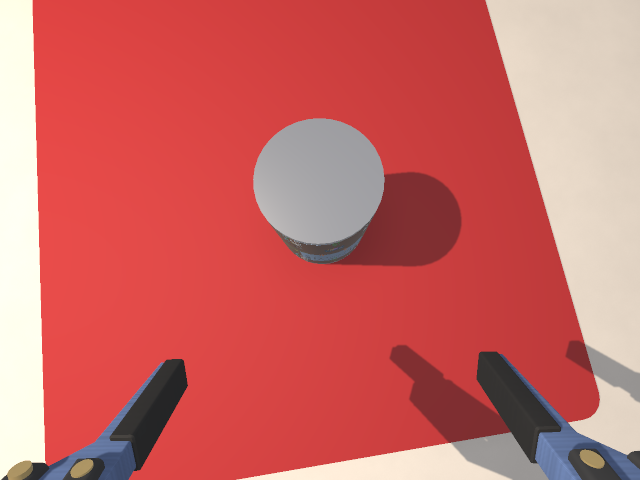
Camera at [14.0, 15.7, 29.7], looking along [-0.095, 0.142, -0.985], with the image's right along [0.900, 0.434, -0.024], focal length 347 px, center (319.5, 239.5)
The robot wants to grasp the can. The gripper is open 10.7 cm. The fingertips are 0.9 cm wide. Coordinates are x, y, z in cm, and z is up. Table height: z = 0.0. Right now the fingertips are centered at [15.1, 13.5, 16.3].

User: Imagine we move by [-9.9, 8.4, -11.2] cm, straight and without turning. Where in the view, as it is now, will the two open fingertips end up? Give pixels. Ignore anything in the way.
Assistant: [187, 175] and [330, 170]

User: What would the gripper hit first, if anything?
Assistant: The can

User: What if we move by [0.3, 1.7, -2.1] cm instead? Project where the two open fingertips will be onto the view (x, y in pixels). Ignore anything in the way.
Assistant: [231, 329] and [478, 323]

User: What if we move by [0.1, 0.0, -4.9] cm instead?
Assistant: [226, 353] and [437, 348]

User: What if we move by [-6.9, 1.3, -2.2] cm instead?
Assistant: [89, 266] and [322, 259]
